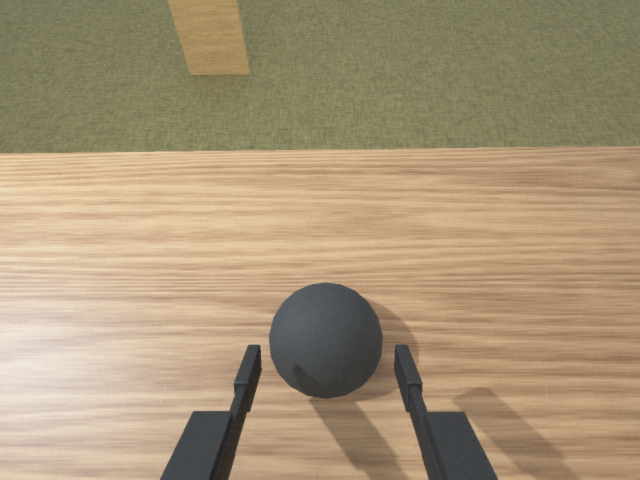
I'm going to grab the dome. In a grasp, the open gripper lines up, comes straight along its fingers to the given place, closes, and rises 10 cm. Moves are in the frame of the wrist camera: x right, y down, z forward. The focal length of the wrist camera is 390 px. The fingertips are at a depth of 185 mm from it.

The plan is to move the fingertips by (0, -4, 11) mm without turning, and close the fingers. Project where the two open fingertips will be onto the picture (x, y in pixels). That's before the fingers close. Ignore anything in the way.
(265, 343) and (390, 343)

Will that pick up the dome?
No.
